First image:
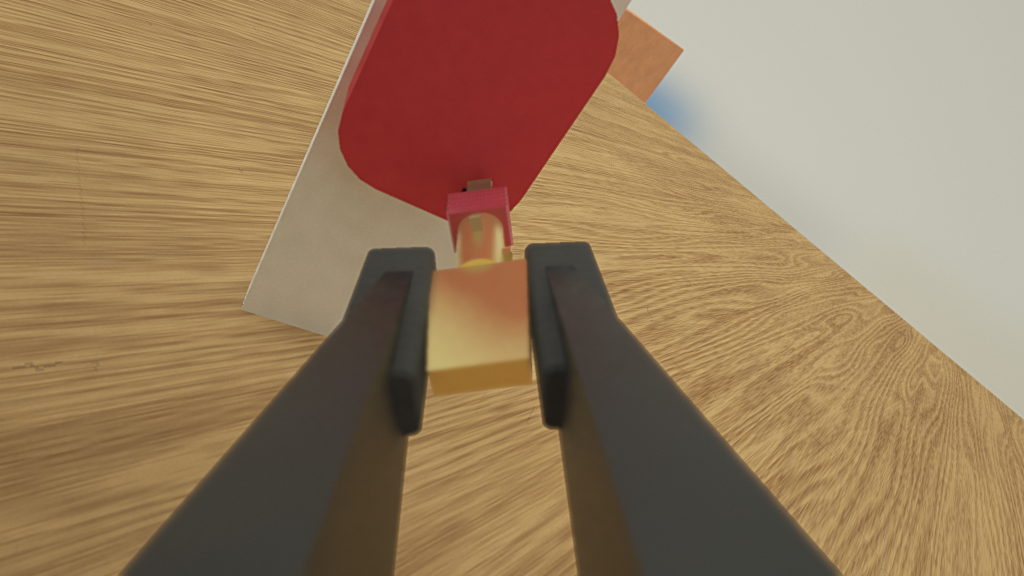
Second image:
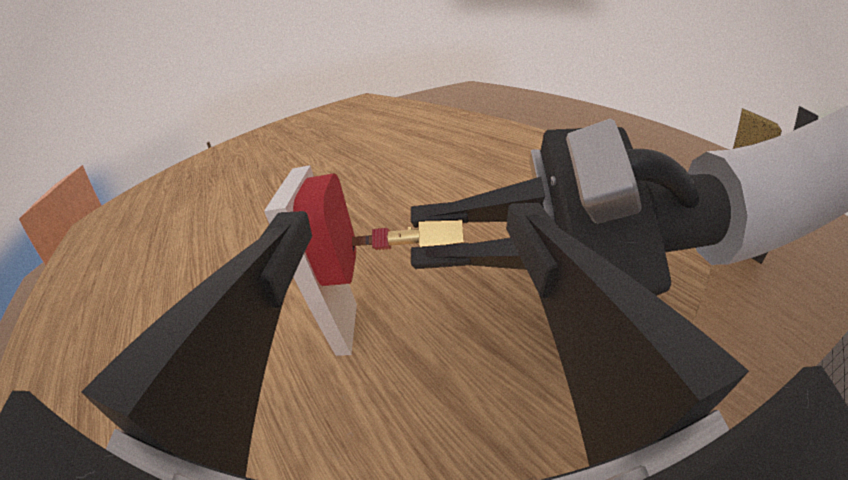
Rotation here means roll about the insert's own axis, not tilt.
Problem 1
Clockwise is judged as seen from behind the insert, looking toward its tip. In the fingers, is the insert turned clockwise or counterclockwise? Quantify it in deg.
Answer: counterclockwise, 6 deg

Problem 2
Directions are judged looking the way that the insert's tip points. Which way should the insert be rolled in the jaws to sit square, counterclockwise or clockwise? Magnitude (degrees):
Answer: clockwise, 6 deg

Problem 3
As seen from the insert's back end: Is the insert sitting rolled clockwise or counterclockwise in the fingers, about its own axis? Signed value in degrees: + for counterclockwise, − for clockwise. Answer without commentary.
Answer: 6
